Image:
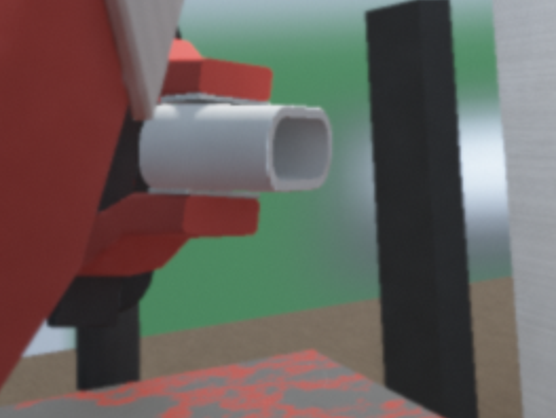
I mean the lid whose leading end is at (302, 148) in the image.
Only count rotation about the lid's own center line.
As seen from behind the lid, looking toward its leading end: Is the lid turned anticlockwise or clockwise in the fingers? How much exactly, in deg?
Clockwise, 4°
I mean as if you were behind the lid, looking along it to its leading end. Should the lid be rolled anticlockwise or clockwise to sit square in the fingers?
Anticlockwise
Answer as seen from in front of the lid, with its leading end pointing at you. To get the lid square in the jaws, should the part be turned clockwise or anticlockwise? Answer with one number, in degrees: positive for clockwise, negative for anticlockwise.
4
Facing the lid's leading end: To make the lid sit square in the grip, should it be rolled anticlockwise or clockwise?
Clockwise
